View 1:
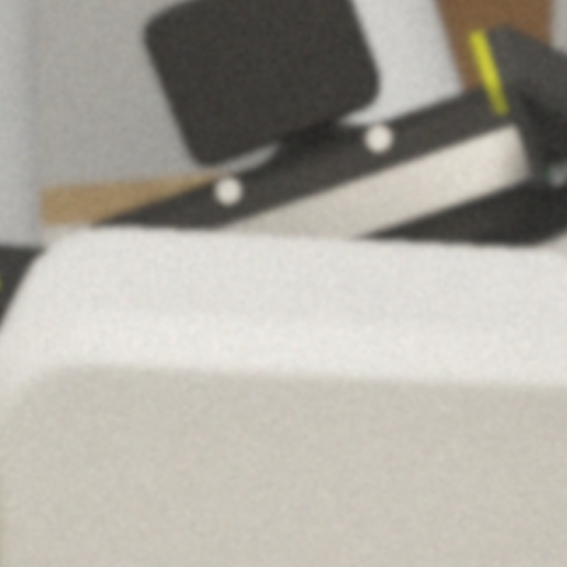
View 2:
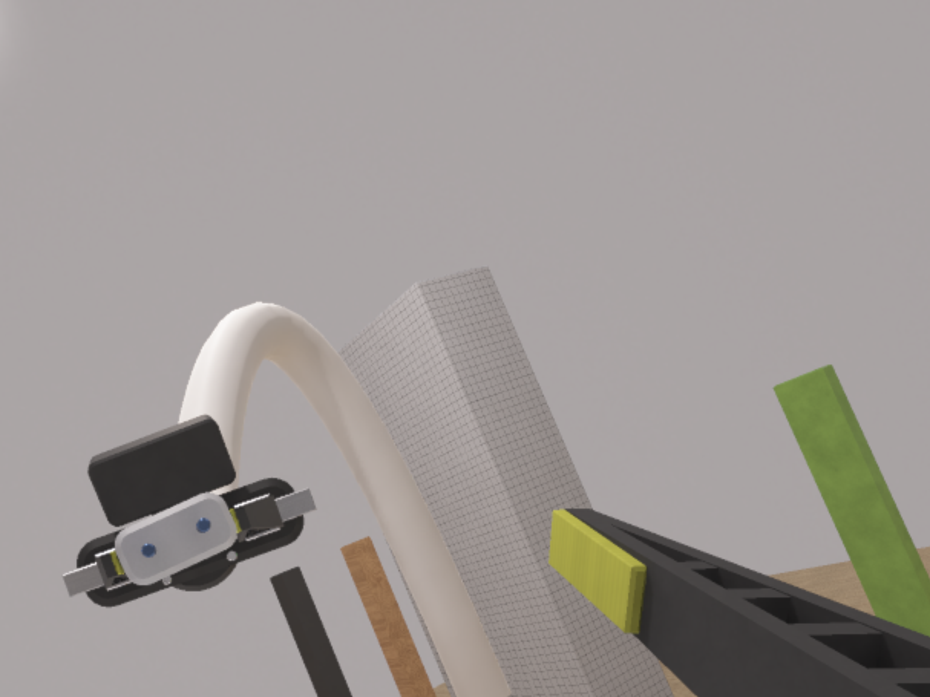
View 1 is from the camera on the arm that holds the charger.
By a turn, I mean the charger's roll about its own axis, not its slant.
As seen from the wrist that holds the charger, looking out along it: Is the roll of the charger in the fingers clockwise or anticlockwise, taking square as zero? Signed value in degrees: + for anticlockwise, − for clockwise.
-5
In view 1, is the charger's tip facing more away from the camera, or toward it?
Away
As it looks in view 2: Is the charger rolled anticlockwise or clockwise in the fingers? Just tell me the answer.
Anticlockwise
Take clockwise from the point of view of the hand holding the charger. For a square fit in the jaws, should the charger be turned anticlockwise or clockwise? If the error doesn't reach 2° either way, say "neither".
Anticlockwise
